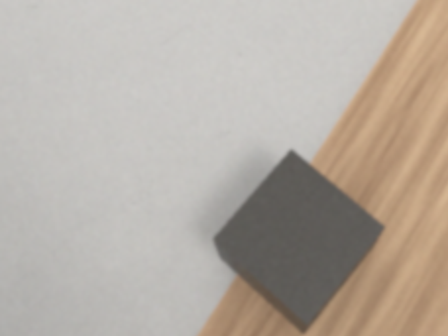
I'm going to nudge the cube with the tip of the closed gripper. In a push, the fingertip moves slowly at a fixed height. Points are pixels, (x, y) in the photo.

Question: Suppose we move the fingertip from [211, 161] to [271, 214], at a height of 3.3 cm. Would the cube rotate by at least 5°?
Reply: No.
